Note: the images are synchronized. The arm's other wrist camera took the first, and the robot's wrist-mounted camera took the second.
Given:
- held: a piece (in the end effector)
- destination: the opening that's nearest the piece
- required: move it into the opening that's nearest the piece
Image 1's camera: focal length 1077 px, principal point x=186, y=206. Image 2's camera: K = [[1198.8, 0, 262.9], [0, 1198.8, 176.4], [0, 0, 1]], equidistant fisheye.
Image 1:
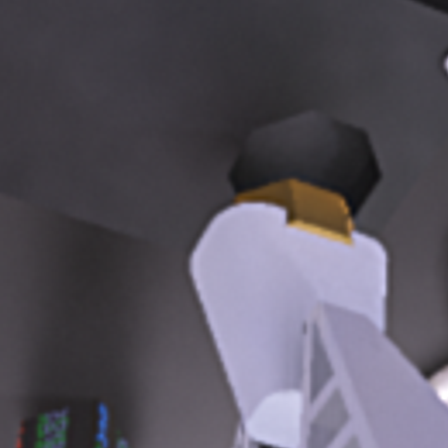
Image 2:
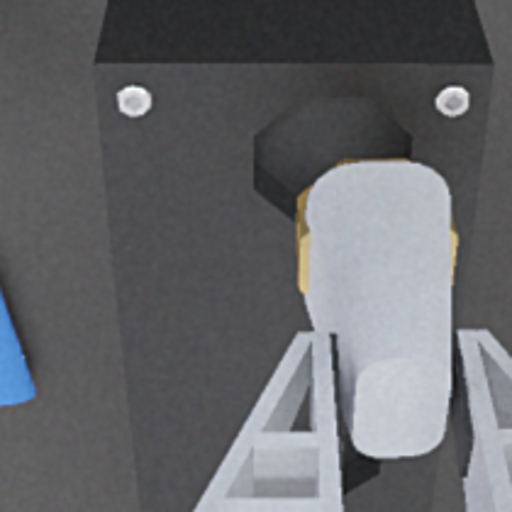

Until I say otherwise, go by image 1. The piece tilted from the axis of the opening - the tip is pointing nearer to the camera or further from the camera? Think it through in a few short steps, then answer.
Tip at x=284, y=232
20 mm back along its center line: x=298, y=326
If it were straight, that would be at x=296, y=323
The difference has a component of 3.9 px further from the camera
At about 5.14 px/mm, that's 3.9 / 5.14 = 0.8 mm
Its back end leans asin(0.8 / 20) = 2° that way, so its tip points nearer to the camera
Final answer: Nearer
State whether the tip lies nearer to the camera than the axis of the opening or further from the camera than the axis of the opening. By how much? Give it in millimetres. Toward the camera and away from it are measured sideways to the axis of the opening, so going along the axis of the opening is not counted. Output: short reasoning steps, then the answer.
Image 1: tip at x=284, y=232, opening at x=305, y=176
Image 2: tip at x=370, y=216, opening at x=332, y=163
Let g be the gap along the axis, d the offset away from image 1's camera, and s the offset to the right in image 1
s ≈ -4.6 mm
In image 1 it looks 8.1 mm out along the axis: 0.6 g + 0.8 d + 0.02 s = 8.1
In image 2 it looks 7.9 mm out along the axis: 0.59 g - 0.38 d - 0.71 s = 7.9
Solving: g = 9.7 mm, d = 2.9 mm
Final answer: 2.9 mm further
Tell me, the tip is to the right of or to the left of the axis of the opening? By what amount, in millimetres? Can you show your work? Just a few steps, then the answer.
Tip at x=284, y=232, opening at x=305, y=176
Gap along the axis ≈ 9.7 mm
Pushed straight in, it lands at x=278, y=194
Its miss has a component of 28.8 px to the left
Scale that way ≈ 6.25 px/mm
Offset = 28.8 / 6.25 = 4.6 mm
Final answer: 4.6 mm left
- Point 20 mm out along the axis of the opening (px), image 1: x=319, y=257
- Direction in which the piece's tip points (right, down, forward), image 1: [-0.03, -0.64, 0.77]
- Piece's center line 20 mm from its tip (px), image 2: x=385, y=310
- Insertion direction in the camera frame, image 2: [0.00, -0.59, 0.80]
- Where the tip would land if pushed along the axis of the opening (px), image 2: x=365, y=175
